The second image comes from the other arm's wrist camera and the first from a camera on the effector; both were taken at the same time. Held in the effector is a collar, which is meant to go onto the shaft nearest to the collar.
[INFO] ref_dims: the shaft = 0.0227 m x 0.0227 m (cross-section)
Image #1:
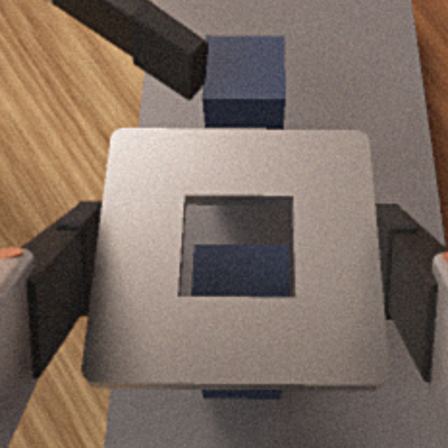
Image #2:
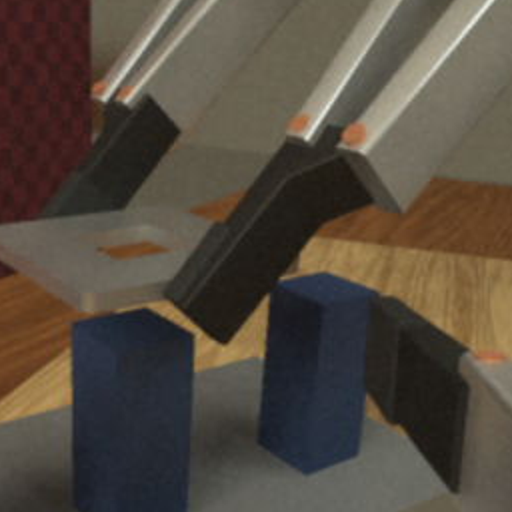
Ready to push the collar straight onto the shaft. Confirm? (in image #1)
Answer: Yes. It's lined up and straight, so slide it straight on.
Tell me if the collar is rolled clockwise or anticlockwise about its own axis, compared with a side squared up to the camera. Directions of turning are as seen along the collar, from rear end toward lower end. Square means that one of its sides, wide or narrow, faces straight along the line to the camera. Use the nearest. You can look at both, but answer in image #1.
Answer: Clockwise
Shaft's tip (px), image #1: (240, 288)
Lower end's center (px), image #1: (238, 253)
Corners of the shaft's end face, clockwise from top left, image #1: (194, 243), (288, 244), (290, 335), (189, 334)
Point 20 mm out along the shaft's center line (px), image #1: (239, 249)
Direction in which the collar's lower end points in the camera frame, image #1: [-0.01, 0.49, 0.87]
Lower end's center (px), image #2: (134, 258)
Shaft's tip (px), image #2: (132, 328)
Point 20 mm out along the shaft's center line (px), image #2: (133, 251)
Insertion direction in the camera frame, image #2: [-0.03, 0.94, 0.35]
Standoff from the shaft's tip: 18.3 mm
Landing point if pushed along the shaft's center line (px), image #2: (132, 328)
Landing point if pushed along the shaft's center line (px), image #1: (239, 288)
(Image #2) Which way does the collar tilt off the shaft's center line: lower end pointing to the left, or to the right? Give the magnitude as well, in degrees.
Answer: Right, 0.1°
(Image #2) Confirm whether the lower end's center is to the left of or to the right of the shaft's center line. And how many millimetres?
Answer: Right, 0.1 mm
